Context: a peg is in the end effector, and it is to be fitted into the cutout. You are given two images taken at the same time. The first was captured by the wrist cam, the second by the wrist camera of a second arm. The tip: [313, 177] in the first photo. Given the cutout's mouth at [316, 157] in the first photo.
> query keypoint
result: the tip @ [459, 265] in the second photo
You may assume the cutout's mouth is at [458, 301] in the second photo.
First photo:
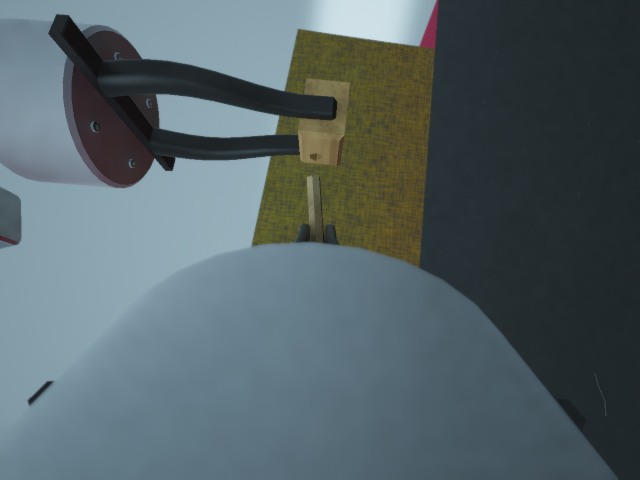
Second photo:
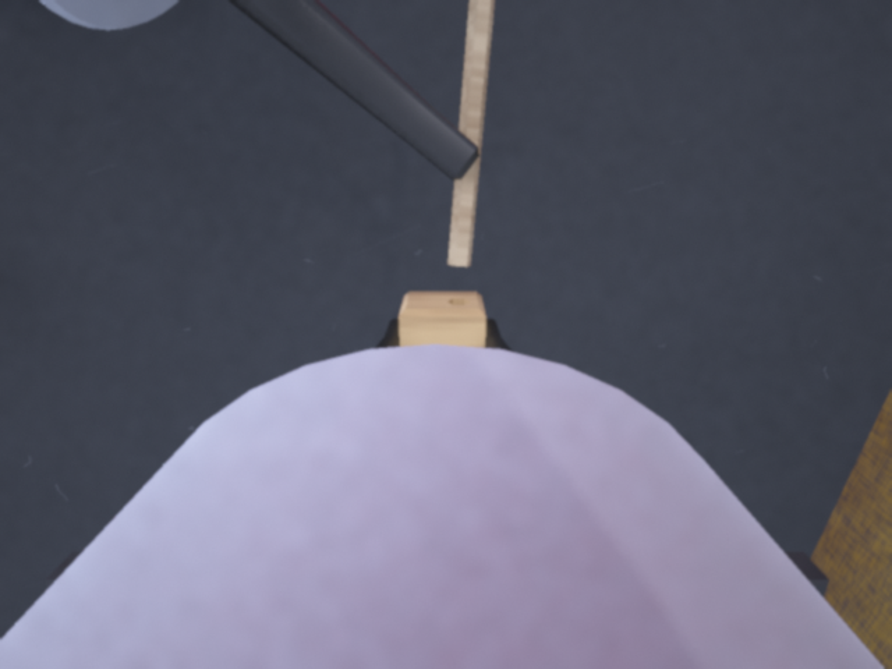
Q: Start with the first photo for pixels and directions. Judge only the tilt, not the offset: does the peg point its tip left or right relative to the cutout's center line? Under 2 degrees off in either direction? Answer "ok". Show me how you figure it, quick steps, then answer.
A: Tip at [313, 177]
30 mm back along its center line: [316, 232]
If it were straight, that would be at [306, 230]
The difference has a component of 10.8 px right
At about 1.96 px/mm, that's 10.8 / 1.96 = 5.5 mm
Its back end leans asin(5.5 / 30) = 11° that way, so its tip points left
Answer: Left

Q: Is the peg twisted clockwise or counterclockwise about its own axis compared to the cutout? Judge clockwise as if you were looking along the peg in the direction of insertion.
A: Counterclockwise

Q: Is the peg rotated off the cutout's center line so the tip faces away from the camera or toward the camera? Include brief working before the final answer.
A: If it were straight, the peg would be seen about 62° from end-on
It's seen about 67° from end-on
Its back end leans 67 - 62 = 5° away from the camera, so its tip points toward the camera
Answer: Toward
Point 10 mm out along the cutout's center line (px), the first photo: [314, 173]
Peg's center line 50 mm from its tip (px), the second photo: [473, 103]
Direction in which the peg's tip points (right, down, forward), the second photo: [-0.08, 0.98, 0.20]
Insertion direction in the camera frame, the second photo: [0.00, 0.93, 0.37]
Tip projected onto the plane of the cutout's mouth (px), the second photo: [458, 301]
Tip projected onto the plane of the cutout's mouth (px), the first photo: [316, 157]
